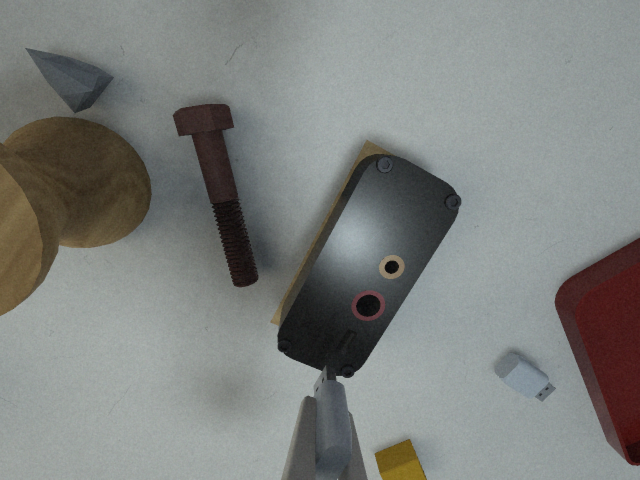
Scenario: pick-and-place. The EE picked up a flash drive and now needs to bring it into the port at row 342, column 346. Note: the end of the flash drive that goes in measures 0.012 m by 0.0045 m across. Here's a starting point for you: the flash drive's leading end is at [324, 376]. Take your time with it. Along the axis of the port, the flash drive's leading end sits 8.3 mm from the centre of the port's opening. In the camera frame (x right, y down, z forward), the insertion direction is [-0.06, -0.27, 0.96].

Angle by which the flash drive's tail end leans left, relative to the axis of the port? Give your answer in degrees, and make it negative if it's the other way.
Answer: 0

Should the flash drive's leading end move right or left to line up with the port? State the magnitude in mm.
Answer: right, 11.5 mm

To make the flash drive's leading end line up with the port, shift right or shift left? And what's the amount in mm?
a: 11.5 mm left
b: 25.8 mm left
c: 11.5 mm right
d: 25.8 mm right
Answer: c

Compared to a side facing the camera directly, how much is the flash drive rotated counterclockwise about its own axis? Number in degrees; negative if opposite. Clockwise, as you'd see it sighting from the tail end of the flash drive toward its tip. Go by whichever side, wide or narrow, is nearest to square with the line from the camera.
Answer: -31

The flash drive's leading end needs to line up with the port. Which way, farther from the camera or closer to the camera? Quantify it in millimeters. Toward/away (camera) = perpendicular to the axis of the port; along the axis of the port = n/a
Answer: closer, 9.9 mm

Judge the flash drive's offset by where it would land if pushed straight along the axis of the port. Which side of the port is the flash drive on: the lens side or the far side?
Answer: the far side

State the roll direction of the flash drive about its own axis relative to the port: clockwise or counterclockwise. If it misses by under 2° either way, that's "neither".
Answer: neither

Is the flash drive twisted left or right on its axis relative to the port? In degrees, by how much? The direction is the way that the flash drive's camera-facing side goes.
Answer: 0°
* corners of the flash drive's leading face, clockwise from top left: [326, 364], [335, 367], [322, 389], [313, 385]
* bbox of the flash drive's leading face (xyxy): [313, 364, 335, 389]
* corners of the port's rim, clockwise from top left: [348, 328], [358, 333], [344, 355], [334, 350]
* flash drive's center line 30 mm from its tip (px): [328, 439]
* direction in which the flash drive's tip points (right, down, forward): [-0.06, -0.27, 0.96]
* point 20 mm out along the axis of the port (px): [352, 373]
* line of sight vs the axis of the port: 36°
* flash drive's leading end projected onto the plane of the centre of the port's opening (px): [323, 363]
